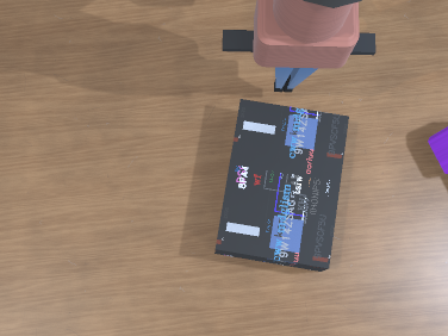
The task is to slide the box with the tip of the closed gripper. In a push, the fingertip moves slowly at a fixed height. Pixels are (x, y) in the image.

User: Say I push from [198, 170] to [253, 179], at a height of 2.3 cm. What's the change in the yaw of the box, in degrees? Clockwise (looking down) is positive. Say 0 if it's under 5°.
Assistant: 0
